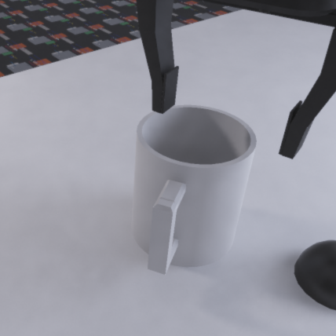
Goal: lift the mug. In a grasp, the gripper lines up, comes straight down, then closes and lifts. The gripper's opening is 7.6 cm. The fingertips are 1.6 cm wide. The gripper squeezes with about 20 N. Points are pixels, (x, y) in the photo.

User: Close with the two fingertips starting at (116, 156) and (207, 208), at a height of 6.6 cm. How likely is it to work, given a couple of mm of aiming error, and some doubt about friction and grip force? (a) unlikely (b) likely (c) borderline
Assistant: b
